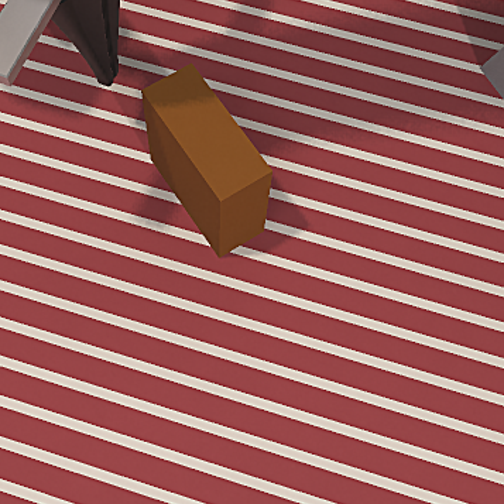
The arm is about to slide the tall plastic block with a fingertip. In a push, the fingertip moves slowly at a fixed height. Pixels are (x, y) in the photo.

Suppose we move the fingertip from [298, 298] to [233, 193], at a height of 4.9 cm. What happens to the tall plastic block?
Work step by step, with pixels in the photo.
In the photo, it goes mostly up.
The center of mass is at [205, 164]. Projected to the push's height, it's at [205, 146].
The push's line passes through the center of mass.
Pushing up, through the center of mass, slides it with almost no turn.
Answer: It slides along with almost no turn.
